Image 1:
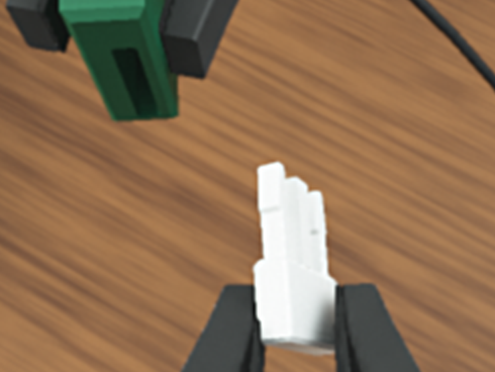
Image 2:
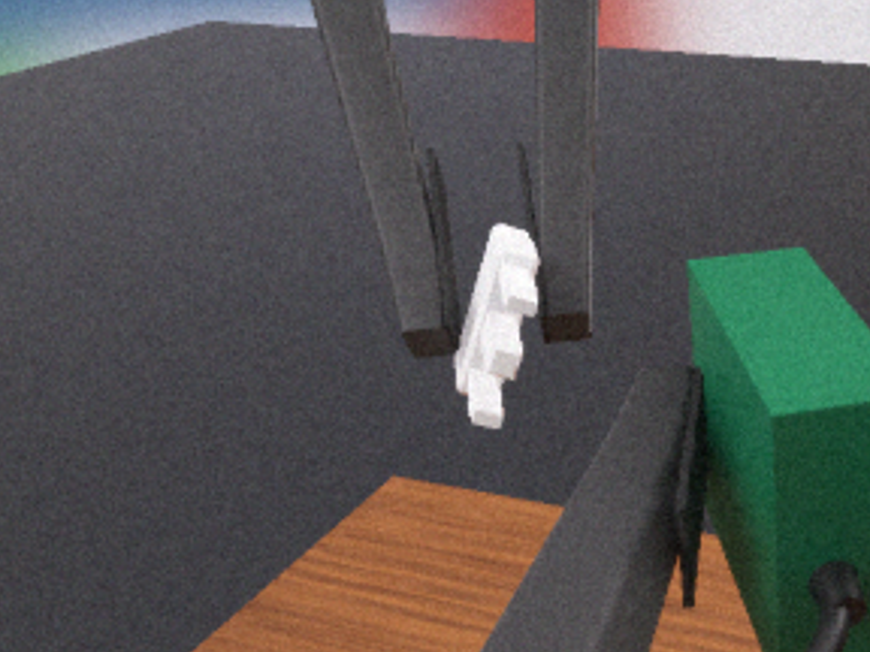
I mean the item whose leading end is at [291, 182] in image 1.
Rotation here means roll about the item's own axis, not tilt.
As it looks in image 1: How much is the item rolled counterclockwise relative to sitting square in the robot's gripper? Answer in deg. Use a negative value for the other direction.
24
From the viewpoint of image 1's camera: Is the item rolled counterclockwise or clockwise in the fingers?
counterclockwise
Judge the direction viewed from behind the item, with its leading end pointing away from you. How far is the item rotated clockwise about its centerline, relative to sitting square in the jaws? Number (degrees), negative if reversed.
-24
